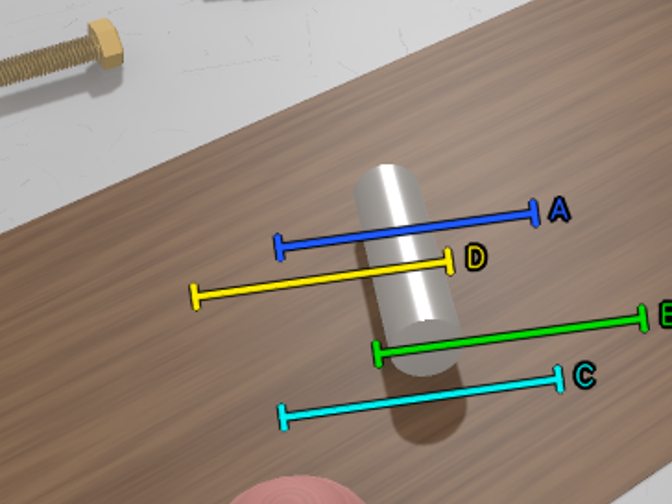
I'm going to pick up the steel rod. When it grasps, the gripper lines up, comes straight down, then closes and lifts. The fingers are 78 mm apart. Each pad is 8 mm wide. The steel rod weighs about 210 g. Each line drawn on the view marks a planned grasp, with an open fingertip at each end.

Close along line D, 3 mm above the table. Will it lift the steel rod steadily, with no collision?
Yes.
